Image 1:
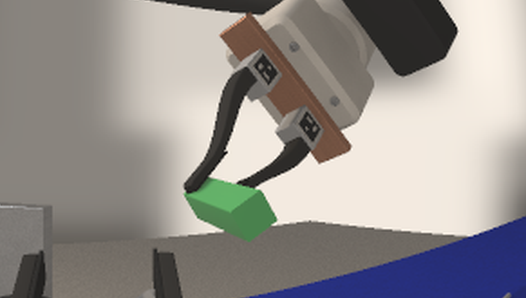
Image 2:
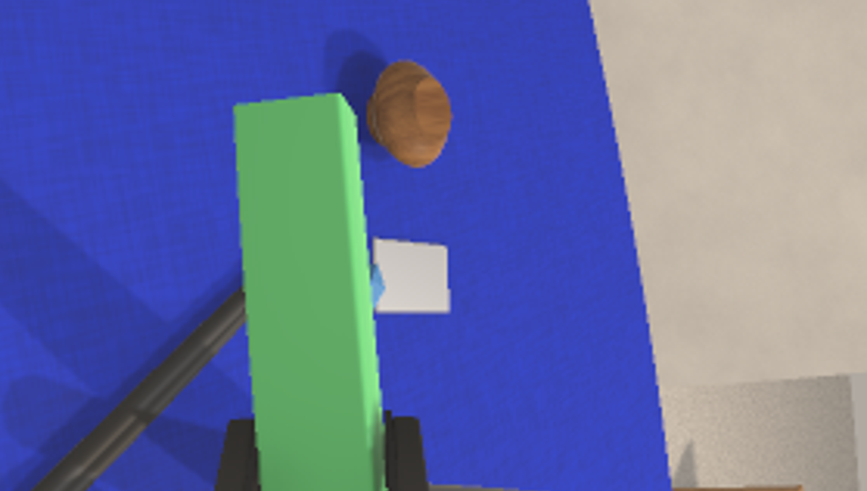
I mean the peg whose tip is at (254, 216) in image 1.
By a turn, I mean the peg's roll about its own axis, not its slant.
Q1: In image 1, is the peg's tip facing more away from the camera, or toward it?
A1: Toward
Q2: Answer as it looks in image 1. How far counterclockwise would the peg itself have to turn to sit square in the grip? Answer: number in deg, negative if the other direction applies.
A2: 8.2
